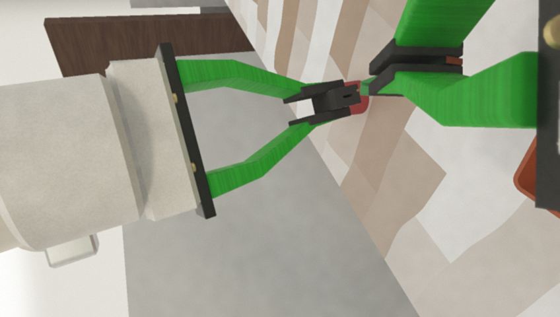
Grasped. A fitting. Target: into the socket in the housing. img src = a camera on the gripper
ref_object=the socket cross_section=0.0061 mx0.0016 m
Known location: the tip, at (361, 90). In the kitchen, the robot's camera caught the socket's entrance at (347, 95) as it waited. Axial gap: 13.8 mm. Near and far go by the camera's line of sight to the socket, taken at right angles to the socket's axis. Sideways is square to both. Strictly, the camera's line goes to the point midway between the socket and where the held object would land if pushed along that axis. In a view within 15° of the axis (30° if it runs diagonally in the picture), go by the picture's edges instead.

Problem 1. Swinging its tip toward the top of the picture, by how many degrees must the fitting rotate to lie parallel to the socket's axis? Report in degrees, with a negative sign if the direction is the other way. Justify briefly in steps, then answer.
Tip at (361, 90)
50 mm back along its center line: (429, 68)
If it were straight, that would be at (432, 66)
The difference has a component of 1.6 px toward the bottom of the picture
At about 2.65 px/mm, that's 1.6 / 2.65 = 0.6 mm
Its rear end leans asin(0.6 / 50) = 1° that way, so its tip points toward the top of the picture
Answer: -1

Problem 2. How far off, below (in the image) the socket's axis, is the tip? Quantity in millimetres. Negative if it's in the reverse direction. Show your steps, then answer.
Tip at (361, 90), socket at (347, 95)
Gap along the axis ≈ 13.8 mm
Pushed straight in, it lands at (347, 95)
Its miss has a component of 0.4 px toward the top of the picture
Scale that way ≈ 1.8 px/mm
Offset = 0.4 / 1.8 = 0.2 mm
Answer: -0.2

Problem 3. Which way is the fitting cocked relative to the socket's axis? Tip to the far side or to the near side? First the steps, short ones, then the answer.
If it were straight, the fitting would be seen about 34° from end-on
It's seen about 32° from end-on
Its rear end leans 34 - 32 = 2° to the near side, so its tip points to the far side
Answer: Far side
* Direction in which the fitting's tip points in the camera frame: [-0.29, -0.02, 0.96]
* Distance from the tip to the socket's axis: 0.3 mm
